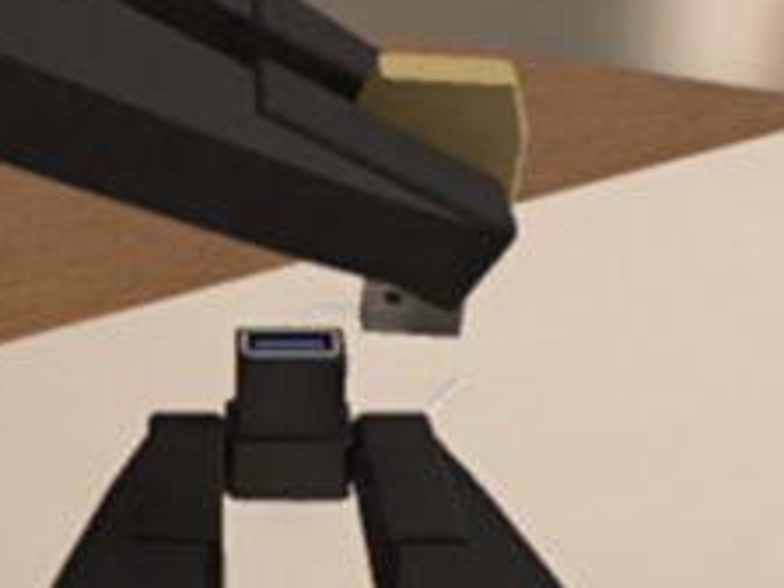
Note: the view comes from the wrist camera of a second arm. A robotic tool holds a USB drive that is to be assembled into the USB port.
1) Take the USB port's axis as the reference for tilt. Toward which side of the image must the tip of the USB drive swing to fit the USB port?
Right

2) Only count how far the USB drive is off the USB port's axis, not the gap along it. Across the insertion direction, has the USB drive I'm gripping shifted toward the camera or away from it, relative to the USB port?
It has shifted toward the camera.

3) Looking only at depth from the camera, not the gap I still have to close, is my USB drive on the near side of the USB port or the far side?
It's on the near side.

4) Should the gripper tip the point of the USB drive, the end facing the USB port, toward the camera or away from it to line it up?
Toward the camera

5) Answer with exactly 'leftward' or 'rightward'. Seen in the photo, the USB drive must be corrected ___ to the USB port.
leftward

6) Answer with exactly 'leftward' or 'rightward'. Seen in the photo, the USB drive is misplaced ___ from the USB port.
rightward
